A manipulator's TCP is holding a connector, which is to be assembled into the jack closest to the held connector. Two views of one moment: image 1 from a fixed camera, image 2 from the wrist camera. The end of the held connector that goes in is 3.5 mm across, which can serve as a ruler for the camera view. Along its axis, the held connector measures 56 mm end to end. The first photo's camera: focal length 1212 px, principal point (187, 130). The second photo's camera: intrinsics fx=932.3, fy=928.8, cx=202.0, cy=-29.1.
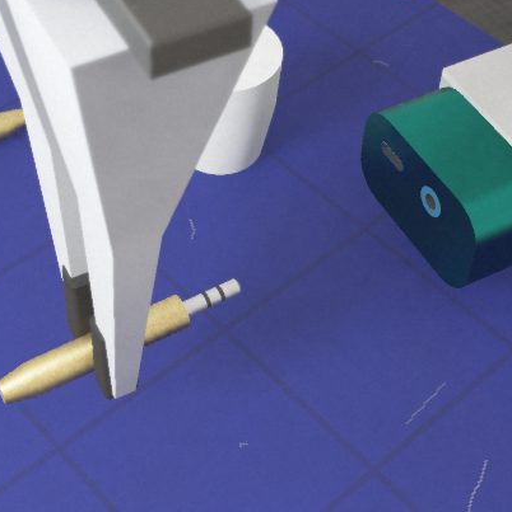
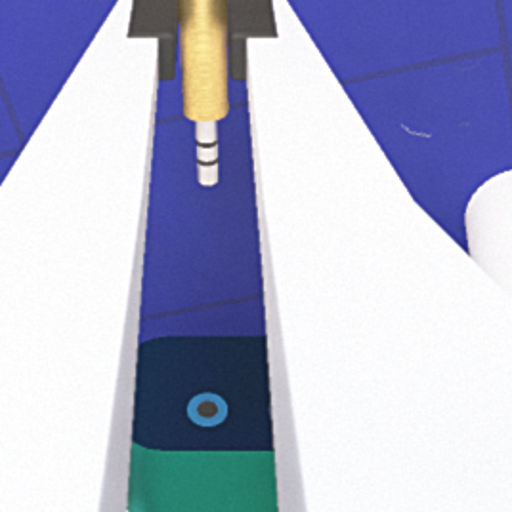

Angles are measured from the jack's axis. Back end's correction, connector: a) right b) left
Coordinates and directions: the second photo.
a
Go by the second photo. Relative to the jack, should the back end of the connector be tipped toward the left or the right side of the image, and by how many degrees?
Toward the right side, 2 degrees
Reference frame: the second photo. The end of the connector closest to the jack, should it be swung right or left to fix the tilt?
It should be swung left.
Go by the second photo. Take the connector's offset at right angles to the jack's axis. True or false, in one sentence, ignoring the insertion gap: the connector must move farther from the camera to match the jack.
False, it must not move farther from the camera.
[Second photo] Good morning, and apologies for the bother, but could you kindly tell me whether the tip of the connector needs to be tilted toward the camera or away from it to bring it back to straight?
Away
